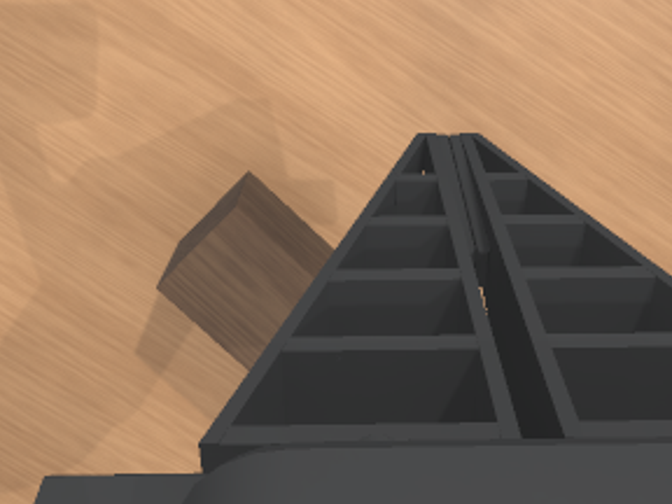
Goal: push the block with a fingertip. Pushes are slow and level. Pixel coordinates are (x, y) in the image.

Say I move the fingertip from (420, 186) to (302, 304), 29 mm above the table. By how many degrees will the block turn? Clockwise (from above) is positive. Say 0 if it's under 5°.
29
